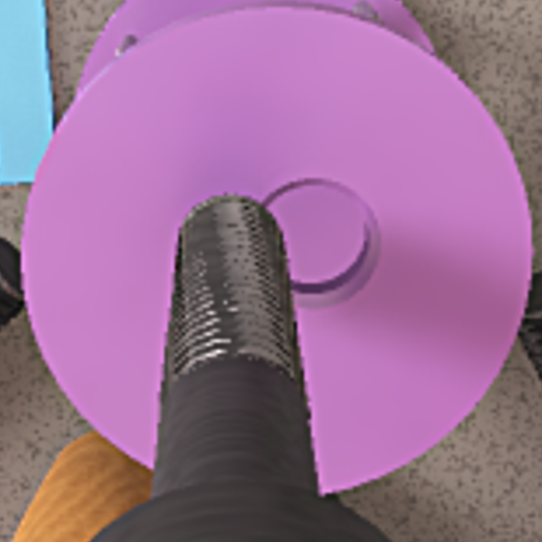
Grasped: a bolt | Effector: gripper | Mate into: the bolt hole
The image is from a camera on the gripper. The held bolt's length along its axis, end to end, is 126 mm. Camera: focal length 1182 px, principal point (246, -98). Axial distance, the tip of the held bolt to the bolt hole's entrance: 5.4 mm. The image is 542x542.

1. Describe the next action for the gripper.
Tilt the bolt's tail end 2 deg away from the camera, pivoting on its tip. Shift the bolt 15 mm right and 4 mm away from the camera. Then push it straight in.
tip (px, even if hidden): (230, 244)
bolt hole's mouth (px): (313, 244)
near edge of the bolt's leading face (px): (225, 196)
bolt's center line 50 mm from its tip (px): (233, 372)
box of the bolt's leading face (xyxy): [181, 196, 279, 293]
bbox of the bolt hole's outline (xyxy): [256, 189, 370, 298]
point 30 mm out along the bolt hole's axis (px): (328, 317)
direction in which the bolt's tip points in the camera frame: [-0.02, -0.07, 1.00]
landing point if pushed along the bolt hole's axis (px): (230, 233)
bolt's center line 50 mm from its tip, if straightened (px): (233, 386)
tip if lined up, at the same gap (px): (315, 256)
